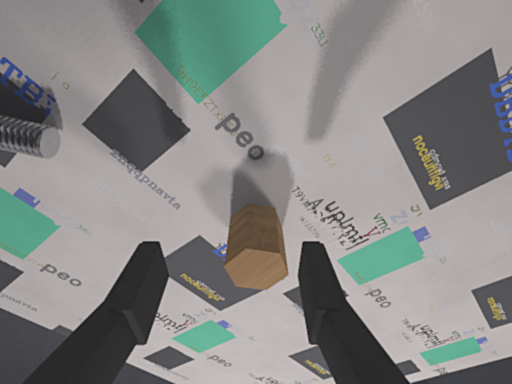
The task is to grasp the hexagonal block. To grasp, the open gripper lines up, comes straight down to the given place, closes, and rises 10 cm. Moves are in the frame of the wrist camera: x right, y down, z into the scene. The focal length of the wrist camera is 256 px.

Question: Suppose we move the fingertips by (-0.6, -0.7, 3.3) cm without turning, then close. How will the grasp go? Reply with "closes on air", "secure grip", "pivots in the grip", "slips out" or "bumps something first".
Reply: bumps something first

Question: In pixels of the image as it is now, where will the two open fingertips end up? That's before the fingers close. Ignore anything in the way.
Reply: (175, 231) and (279, 231)

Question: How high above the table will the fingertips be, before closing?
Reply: 1.7 cm
